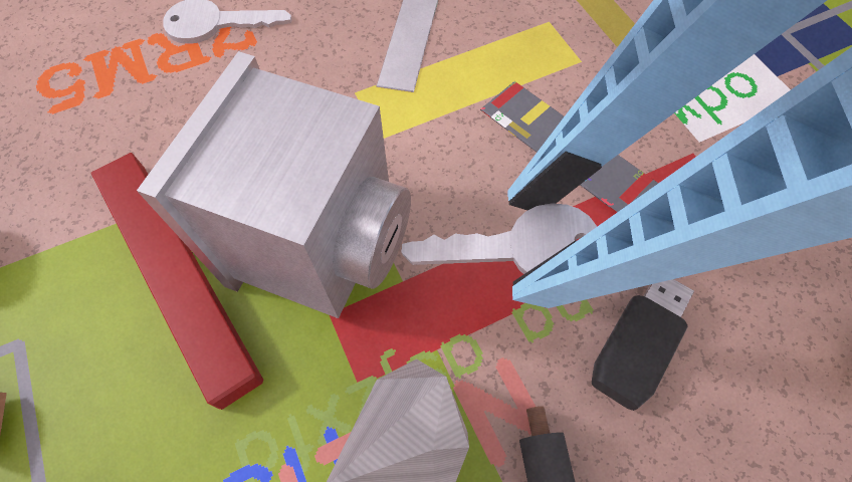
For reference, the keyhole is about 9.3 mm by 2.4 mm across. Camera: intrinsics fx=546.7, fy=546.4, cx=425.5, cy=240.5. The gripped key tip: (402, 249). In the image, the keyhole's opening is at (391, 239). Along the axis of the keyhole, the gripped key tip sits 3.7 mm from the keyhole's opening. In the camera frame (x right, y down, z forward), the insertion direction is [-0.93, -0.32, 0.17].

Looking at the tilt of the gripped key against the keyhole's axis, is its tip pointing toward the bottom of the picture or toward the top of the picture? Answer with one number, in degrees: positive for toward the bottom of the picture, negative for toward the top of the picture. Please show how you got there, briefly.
Tip at (402, 249)
30 mm back along its center line: (508, 245)
If it were straight, that would be at (502, 285)
The difference has a component of 39.6 px toward the top of the picture
At about 3.62 px/mm, that's 39.6 / 3.62 = 10.9 mm
Its rear end leans asin(10.9 / 30) = 21° that way, so its tip points toward the bottom of the picture
Final answer: 21
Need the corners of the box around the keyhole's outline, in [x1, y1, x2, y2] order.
[384, 223, 398, 254]
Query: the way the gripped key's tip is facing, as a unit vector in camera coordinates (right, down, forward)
[-0.99, 0.04, 0.15]
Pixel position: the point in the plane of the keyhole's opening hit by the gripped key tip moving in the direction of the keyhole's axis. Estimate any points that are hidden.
(390, 245)
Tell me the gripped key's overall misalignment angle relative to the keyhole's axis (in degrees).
21
